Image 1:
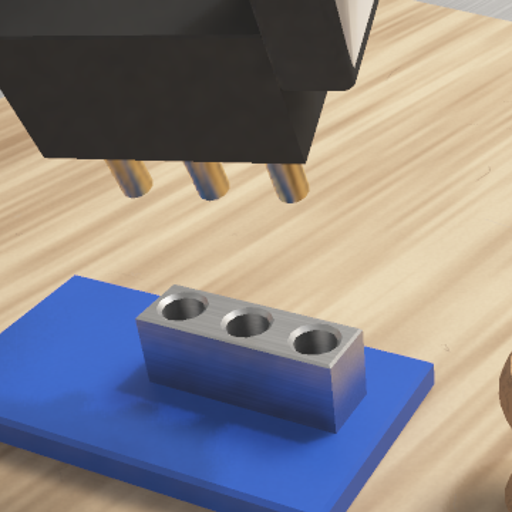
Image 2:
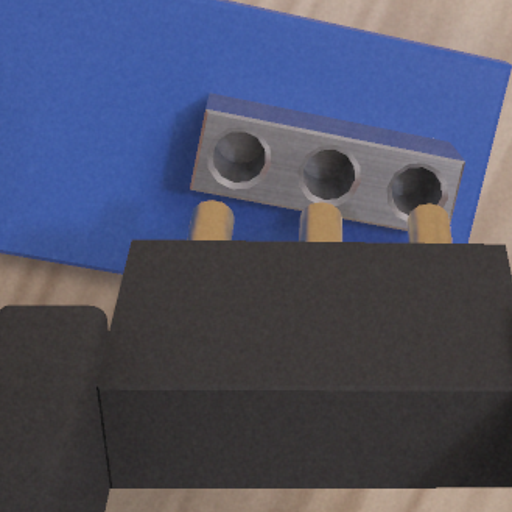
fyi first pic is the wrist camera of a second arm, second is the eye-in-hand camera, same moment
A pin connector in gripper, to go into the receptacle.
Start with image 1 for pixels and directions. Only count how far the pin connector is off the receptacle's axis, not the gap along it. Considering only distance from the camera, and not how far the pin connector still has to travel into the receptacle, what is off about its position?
It is too far from the camera
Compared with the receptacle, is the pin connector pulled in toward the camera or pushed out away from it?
Pushed out
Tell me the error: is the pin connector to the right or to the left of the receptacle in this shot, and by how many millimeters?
To the left, 1.9 millimeters
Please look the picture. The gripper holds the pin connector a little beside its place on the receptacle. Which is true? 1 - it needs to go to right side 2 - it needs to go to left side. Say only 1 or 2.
1
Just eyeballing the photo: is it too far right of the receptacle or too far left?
It's too far left.
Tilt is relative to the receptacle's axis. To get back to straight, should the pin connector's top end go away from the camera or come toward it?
Away
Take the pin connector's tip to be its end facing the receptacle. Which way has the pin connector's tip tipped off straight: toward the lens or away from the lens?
Away from the lens, by 18.2°.
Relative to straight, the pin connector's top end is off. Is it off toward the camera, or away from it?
toward
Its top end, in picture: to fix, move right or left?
right
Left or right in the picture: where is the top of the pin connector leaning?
Left
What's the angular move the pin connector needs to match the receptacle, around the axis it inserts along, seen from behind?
11.8 degrees clockwise
